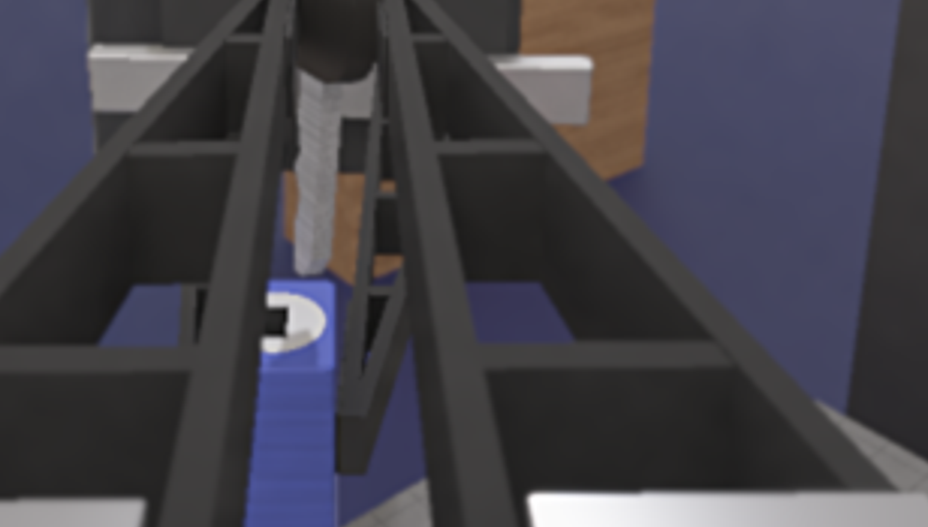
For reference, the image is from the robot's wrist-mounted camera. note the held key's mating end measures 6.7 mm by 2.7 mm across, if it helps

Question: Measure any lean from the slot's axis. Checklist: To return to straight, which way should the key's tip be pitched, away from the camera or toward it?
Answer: The tip should be pitched 7° away from the camera.

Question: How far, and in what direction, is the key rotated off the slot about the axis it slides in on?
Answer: 26 degrees counterclockwise

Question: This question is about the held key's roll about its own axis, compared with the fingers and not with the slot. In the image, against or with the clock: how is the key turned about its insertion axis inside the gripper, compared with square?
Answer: against the clock

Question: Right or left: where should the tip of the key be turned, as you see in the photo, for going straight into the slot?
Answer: right

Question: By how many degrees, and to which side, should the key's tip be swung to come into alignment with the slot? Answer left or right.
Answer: 4 degrees, right

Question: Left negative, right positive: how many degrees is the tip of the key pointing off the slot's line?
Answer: -4°

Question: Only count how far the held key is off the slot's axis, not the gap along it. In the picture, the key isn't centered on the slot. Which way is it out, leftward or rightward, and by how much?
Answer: Rightward, 4.3 mm

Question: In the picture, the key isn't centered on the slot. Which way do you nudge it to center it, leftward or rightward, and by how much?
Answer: Leftward, 4.3 mm

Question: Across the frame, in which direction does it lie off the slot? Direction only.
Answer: right
